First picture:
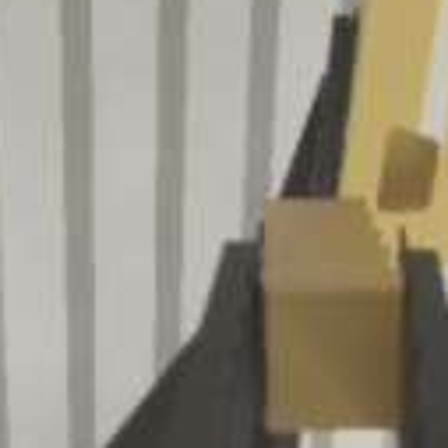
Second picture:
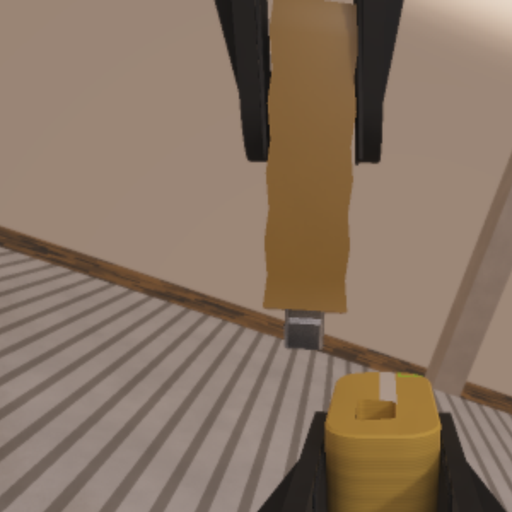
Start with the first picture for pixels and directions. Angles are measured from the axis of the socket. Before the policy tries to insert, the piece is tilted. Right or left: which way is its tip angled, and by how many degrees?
Left, 4 degrees

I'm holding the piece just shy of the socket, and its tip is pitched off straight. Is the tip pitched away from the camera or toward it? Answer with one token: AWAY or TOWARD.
AWAY

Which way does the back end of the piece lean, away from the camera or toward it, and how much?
Toward the camera, 10 degrees.

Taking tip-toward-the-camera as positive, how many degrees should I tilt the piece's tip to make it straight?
10 degrees

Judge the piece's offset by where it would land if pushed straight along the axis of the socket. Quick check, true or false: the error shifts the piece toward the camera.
False

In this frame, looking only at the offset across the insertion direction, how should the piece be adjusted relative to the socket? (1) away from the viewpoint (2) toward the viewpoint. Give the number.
2

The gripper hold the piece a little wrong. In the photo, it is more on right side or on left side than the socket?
Left side

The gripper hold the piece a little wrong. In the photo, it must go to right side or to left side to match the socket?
Right side

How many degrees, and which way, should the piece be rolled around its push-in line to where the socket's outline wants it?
7° clockwise.
